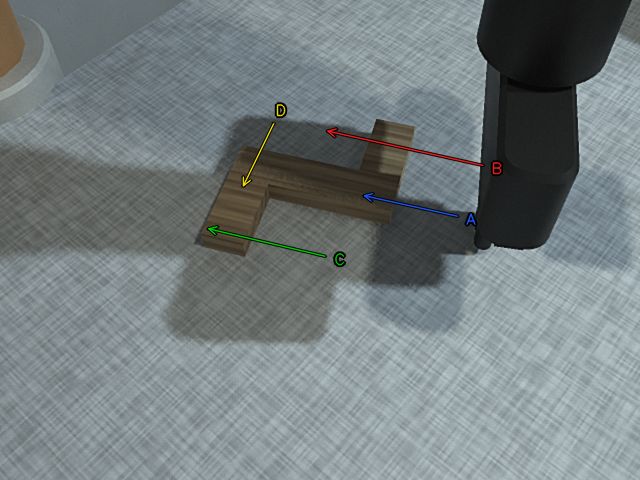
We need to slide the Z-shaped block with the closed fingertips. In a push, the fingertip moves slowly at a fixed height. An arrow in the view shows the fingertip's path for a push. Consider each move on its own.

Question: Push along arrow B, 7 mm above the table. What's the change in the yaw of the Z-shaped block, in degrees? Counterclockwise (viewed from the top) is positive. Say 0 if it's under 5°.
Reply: 28

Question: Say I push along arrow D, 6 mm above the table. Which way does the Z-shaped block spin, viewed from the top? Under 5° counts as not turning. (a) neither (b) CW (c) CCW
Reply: c

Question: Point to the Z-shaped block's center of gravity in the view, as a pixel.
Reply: (314, 184)
